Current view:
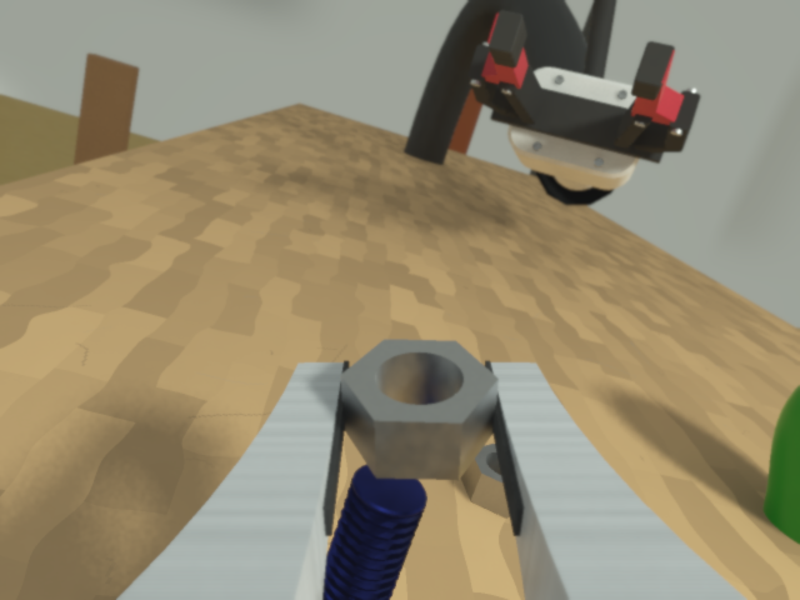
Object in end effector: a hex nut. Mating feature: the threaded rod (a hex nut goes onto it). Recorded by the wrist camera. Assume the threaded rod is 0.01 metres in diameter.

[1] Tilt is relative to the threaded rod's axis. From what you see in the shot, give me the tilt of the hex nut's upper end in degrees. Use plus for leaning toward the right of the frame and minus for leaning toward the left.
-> -14°

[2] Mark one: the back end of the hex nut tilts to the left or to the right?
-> left

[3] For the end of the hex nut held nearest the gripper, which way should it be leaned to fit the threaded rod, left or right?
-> right

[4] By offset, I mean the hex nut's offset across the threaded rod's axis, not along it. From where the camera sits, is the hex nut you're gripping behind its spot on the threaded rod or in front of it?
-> Behind

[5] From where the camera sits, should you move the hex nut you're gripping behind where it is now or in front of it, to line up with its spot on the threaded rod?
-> In front

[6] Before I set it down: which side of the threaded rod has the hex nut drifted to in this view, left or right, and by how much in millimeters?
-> Right, 1.0 millimeters

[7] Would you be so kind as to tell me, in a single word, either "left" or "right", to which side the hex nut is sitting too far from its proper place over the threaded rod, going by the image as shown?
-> right

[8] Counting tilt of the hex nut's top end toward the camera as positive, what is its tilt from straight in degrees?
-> 13°

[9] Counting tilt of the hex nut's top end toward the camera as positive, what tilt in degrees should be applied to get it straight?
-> -13°

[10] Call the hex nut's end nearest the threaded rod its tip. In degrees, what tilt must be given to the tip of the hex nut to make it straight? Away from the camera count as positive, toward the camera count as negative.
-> -13°
